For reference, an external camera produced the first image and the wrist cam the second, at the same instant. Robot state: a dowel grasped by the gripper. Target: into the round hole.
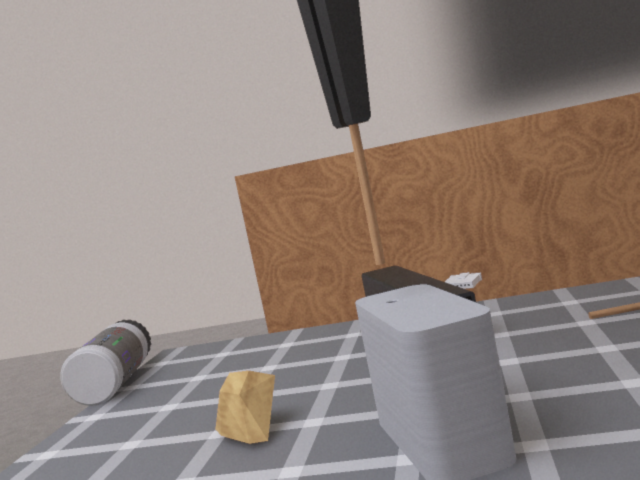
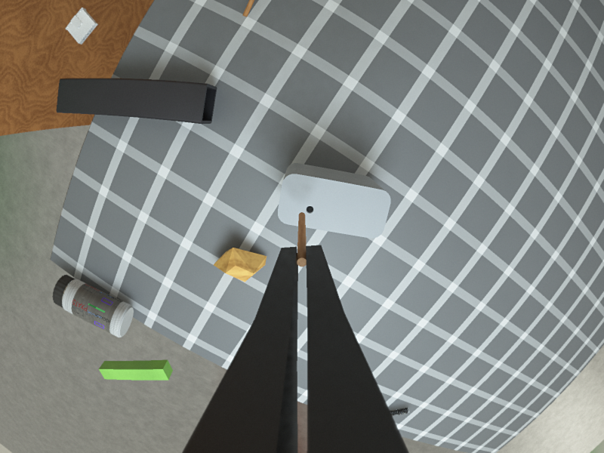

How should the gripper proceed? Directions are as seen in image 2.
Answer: Shift the dowel 5.2 mm to the right and 0.7 mm away from the viewer. Then guide it straight in.
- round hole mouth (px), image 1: (392, 301)
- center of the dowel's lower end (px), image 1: (380, 263)
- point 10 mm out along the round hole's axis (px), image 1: (387, 278)
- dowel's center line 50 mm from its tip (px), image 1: (357, 146)
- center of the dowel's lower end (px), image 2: (301, 215)
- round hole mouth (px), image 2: (309, 209)
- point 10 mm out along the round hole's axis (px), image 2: (310, 213)
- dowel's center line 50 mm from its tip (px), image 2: (301, 245)
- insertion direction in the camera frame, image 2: [0.00, -0.31, 0.95]
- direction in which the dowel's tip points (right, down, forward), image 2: [0.00, -0.31, 0.95]
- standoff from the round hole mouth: 15.6 mm
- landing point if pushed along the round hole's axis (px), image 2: (301, 208)
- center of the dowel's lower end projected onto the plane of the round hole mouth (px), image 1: (387, 299)
